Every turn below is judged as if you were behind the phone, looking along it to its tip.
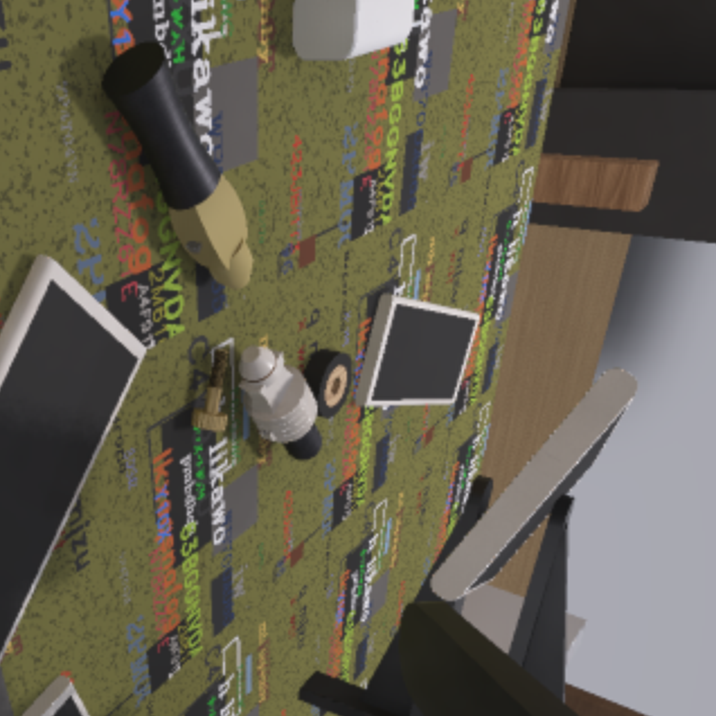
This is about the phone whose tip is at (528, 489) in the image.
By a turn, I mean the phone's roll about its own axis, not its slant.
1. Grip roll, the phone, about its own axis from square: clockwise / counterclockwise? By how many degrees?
22° counterclockwise
